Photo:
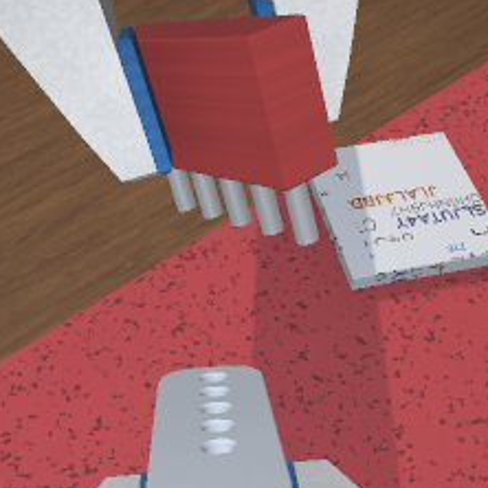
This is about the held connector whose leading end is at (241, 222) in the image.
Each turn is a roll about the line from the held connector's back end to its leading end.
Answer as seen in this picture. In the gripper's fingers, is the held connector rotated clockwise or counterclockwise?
Counterclockwise

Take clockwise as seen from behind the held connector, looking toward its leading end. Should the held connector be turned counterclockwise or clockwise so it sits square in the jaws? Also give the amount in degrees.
Clockwise, 30.6°

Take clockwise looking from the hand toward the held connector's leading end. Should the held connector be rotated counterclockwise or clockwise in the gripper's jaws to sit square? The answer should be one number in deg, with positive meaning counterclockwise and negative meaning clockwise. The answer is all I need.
-30.6
